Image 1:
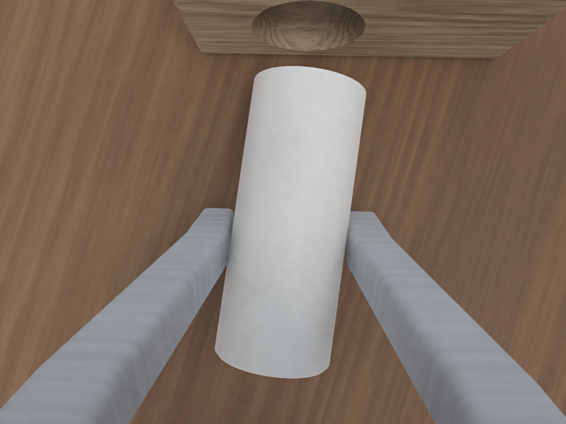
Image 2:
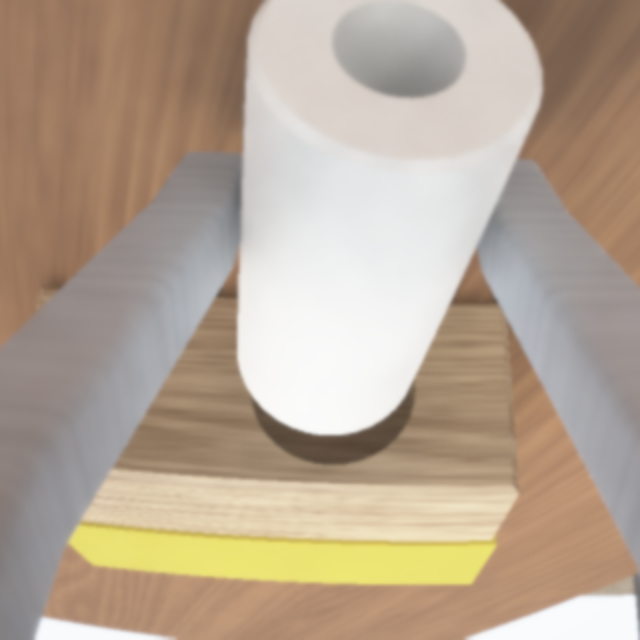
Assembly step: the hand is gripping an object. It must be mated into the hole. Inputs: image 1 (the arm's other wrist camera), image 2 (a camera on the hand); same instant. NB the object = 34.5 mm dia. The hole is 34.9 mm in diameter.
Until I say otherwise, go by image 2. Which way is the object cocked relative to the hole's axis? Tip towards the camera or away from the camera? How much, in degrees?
3 degrees away
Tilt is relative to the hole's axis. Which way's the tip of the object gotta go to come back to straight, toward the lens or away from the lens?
Toward
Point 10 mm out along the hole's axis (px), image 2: (332, 367)
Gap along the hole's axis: 18.7 mm
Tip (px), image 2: (327, 350)
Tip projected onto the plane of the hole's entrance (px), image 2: (328, 390)
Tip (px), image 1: (309, 89)
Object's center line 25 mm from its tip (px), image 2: (342, 288)
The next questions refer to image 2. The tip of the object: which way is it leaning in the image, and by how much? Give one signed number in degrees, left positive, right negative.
7°
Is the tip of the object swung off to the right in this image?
No.
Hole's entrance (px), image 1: (308, 29)
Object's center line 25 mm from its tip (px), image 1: (298, 169)
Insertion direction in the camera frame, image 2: [0.00, 0.64, 0.77]
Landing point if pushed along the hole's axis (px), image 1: (311, 28)
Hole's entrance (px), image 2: (333, 388)
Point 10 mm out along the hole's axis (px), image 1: (307, 61)
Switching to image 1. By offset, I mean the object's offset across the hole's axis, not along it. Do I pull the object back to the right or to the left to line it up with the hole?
left
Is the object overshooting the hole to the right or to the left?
right
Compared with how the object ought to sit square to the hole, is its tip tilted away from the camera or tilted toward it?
Away from the camera
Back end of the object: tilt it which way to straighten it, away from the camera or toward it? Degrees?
Away from the camera, 3°
